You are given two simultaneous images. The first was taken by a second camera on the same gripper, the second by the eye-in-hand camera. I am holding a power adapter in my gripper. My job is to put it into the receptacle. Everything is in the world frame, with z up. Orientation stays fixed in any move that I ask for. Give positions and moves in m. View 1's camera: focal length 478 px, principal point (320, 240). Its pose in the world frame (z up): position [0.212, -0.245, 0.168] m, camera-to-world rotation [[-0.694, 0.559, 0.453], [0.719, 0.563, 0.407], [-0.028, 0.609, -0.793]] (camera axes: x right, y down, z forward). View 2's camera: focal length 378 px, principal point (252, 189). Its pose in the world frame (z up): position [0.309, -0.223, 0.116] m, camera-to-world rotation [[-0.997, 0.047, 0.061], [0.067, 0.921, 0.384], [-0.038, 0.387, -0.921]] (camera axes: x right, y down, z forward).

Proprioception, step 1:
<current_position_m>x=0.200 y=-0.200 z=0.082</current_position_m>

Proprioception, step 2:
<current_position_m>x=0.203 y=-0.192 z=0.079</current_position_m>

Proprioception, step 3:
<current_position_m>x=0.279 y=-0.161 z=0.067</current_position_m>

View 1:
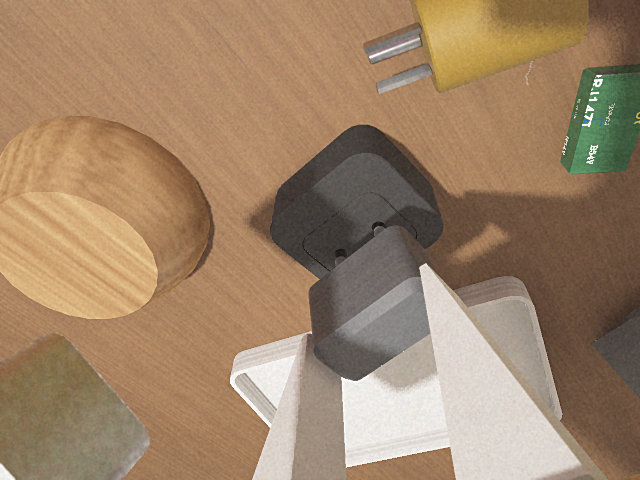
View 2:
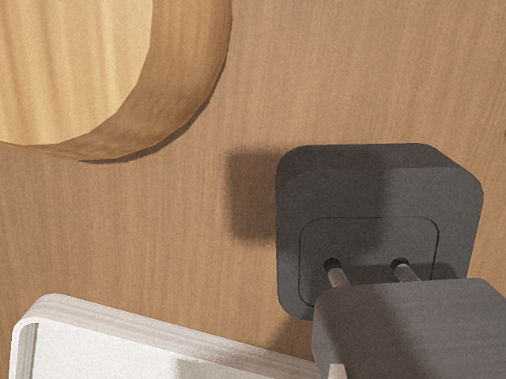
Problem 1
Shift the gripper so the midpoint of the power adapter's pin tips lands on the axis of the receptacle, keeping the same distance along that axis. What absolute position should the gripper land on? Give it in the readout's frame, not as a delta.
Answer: x=0.279 y=-0.161 z=0.067
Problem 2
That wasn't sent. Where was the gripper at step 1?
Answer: x=0.200 y=-0.200 z=0.082
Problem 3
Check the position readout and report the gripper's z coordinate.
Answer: 0.067 m
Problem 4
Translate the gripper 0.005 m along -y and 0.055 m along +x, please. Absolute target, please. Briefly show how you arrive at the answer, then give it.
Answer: Now at x=0.279 y=-0.161 z=0.067
Move by x=0.055 y=-0.005 z=0.000
x: 0.279 + 0.055 = 0.334
y: -0.161 - 0.005 = -0.166
z: 0.067 + 0.000 = 0.067
Answer: x=0.334 y=-0.166 z=0.067
